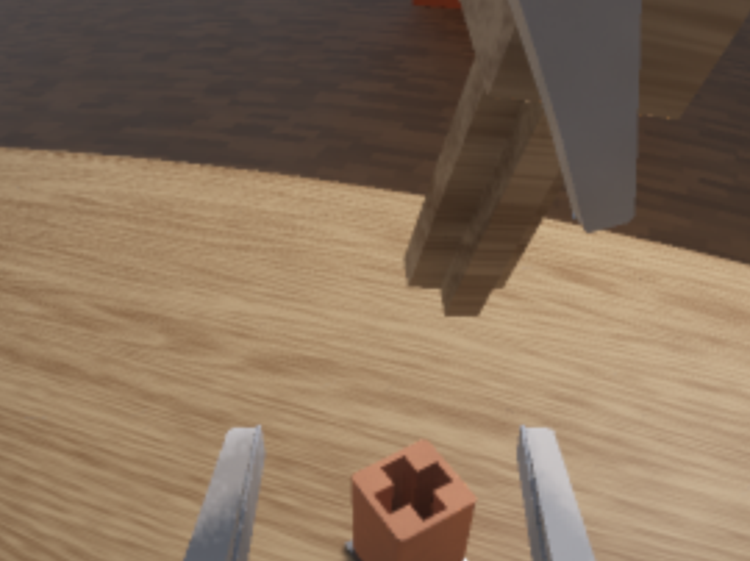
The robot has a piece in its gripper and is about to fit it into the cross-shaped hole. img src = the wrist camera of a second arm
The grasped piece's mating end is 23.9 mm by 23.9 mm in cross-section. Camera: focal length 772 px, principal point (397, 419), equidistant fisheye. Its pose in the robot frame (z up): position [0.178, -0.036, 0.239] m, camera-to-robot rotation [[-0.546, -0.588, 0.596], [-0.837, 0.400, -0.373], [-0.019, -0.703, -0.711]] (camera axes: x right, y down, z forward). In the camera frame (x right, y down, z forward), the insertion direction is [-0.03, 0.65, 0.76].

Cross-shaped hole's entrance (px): (413, 487)
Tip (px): (453, 273)
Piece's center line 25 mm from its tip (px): (482, 211)
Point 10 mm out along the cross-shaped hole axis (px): (414, 469)
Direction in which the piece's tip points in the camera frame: [-0.19, 0.38, 0.90]
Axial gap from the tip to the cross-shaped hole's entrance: 88 mm
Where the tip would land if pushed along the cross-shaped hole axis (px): (430, 486)
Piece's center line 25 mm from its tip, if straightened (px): (462, 186)
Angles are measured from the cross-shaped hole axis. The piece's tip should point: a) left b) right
b
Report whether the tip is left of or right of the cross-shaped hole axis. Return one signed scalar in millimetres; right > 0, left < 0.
+6
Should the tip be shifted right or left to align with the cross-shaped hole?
Left
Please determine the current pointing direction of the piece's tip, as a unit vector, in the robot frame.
[0.42, -0.03, -0.91]
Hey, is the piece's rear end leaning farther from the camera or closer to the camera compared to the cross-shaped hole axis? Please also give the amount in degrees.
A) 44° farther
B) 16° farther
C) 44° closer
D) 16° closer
D
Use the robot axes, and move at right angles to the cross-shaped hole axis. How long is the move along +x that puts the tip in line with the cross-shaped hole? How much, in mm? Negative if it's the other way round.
+2
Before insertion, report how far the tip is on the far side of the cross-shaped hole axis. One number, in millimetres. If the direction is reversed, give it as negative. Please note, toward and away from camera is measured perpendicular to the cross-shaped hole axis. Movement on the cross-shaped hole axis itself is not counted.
+1
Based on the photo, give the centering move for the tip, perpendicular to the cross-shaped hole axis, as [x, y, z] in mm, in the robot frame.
[2.5, 5.2, 0.2]
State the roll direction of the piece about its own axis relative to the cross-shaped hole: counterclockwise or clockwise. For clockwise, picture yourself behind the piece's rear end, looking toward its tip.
Clockwise
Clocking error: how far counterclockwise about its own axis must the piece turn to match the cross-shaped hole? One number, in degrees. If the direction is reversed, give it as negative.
+24
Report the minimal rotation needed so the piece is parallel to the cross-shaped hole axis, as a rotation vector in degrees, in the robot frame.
[1, 19, 0]
